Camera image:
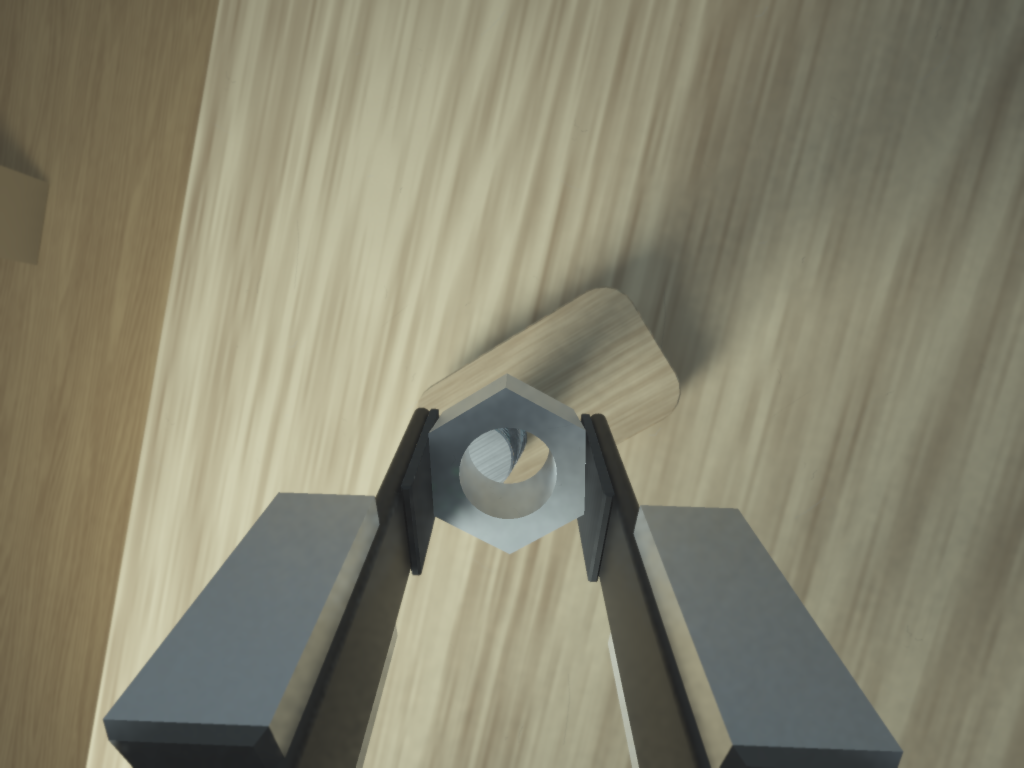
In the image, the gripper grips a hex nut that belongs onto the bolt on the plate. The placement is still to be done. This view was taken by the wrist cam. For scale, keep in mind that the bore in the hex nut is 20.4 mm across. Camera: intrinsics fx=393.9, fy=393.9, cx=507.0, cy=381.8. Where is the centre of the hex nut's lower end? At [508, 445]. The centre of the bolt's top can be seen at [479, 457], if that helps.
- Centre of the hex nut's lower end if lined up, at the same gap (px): [470, 466]
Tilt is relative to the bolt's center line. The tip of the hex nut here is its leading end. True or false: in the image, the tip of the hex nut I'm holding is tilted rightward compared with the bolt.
False
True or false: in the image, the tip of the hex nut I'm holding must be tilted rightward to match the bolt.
True
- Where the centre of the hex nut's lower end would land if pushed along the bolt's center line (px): [514, 438]
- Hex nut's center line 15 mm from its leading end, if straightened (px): [498, 458]
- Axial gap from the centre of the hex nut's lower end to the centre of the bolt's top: 1.07 cm
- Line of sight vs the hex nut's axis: 20°
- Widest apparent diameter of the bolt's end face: 65 px
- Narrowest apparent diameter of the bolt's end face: 62 px
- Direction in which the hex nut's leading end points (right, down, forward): [0.01, -0.19, 0.98]
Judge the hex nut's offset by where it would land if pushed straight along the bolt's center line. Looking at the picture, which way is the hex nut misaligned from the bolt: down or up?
Up
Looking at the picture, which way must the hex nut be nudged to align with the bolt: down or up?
Down
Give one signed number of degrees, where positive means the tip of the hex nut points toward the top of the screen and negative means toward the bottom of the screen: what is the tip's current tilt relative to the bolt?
10
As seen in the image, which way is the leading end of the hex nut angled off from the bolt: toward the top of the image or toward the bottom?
top
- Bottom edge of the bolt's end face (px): [479, 489]
